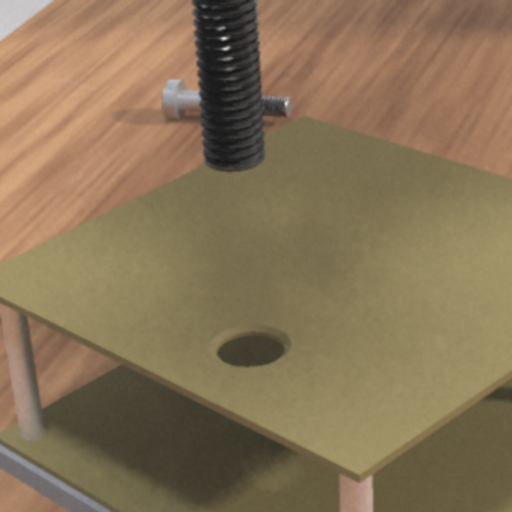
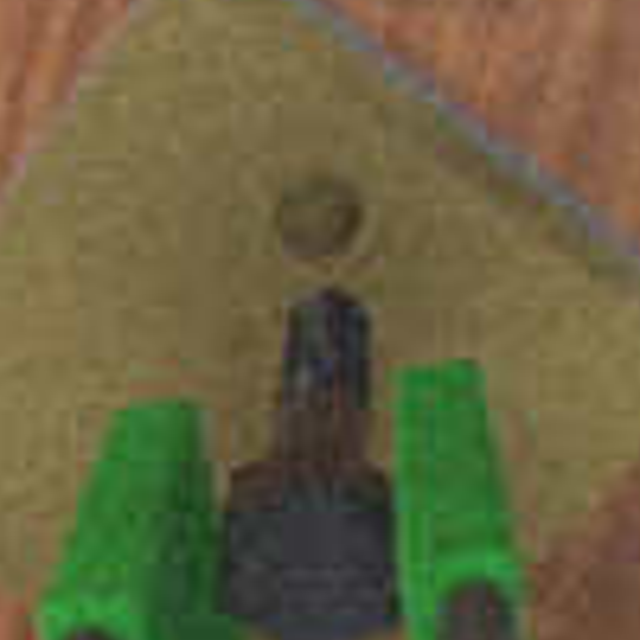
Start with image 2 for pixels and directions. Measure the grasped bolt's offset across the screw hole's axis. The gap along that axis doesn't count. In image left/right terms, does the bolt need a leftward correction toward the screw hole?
Yes
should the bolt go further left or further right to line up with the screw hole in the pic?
further left
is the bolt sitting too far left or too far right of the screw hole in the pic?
too far right
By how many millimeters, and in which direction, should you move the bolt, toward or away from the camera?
3.7 mm toward the camera
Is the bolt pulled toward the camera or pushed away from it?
pushed
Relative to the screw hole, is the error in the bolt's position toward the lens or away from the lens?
Away from the lens
